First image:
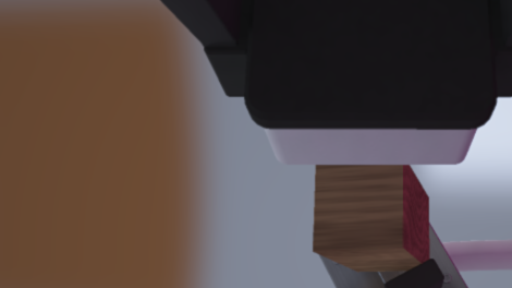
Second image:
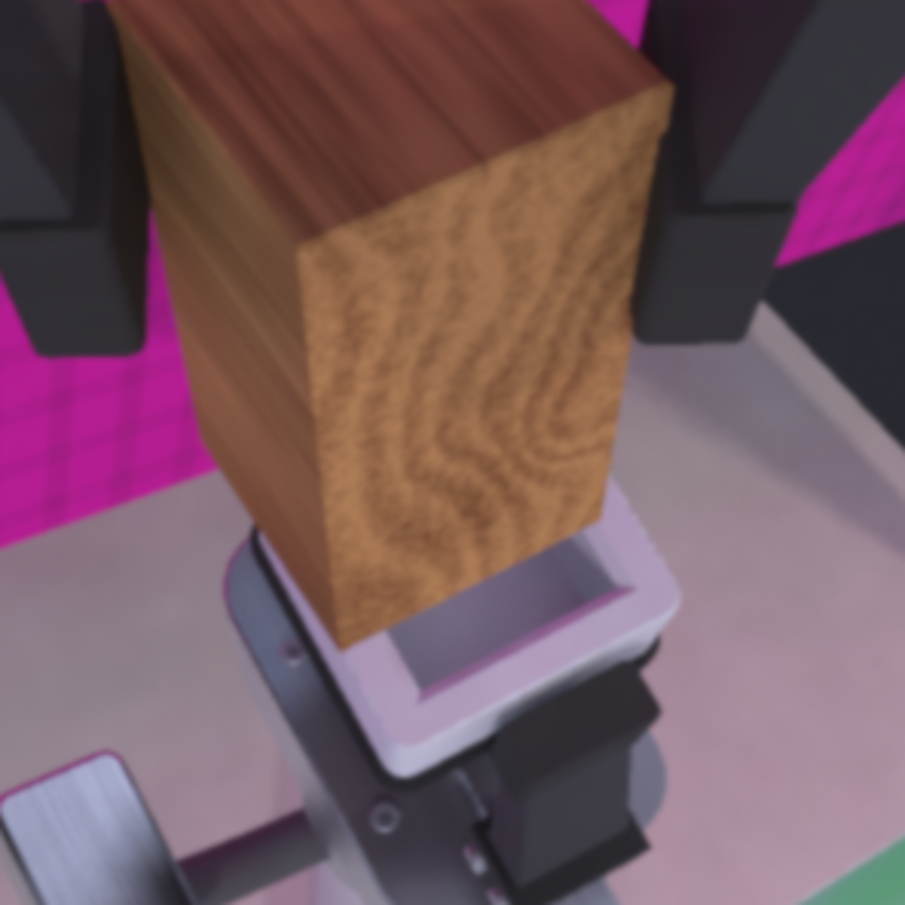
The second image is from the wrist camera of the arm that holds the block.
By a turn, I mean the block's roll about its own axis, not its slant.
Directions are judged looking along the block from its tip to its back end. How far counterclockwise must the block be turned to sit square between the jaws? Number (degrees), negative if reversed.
29
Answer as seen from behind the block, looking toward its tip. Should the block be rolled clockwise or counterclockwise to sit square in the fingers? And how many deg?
clockwise, 29°
